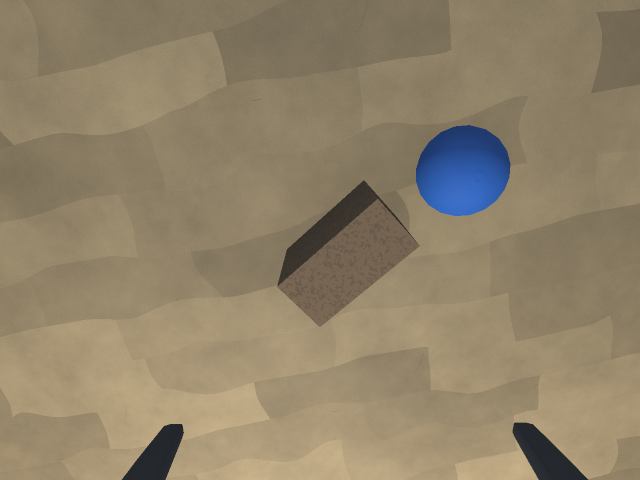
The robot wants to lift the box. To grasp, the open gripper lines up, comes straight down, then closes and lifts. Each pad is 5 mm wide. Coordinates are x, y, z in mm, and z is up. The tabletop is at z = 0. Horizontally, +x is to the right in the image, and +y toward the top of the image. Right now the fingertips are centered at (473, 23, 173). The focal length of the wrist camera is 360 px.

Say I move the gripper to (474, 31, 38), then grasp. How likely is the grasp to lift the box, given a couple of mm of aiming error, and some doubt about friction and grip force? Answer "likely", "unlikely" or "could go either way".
likely

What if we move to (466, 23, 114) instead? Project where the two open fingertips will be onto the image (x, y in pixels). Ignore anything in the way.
(216, 321) and (430, 320)

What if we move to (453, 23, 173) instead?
(114, 427) and (444, 425)

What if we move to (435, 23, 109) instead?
(150, 315) and (357, 314)

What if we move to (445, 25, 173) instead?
(83, 422) and (415, 421)
